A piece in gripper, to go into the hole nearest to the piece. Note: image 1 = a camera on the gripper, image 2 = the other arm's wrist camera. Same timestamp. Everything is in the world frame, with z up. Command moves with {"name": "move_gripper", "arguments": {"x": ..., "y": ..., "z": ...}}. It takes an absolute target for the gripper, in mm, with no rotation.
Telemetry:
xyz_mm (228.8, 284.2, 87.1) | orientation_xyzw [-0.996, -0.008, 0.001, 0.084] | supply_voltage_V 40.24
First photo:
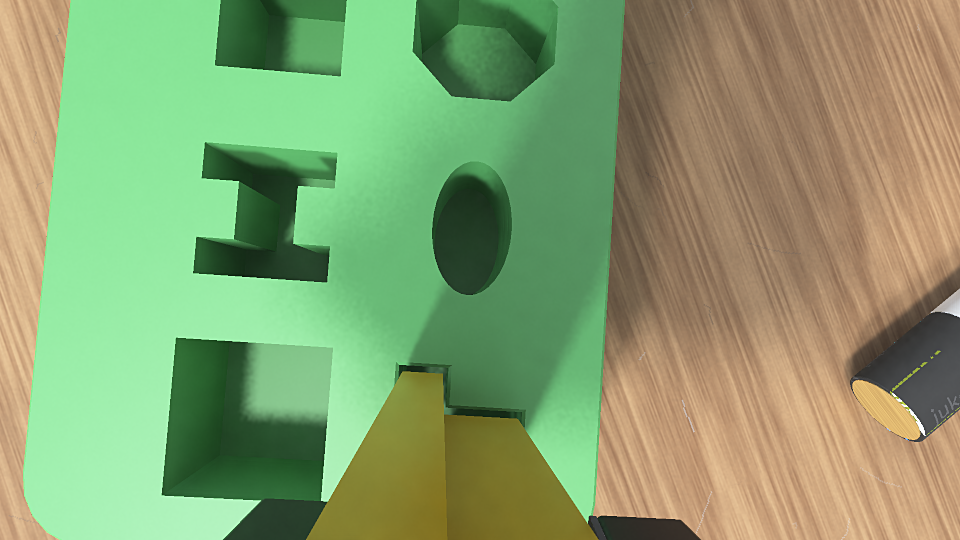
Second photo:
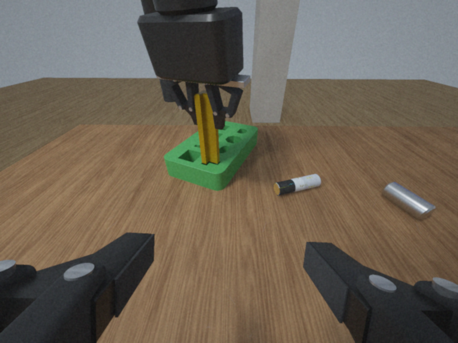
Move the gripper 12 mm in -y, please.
{"name": "move_gripper", "arguments": {"x": 228.8, "y": 272.2, "z": 87.1}}
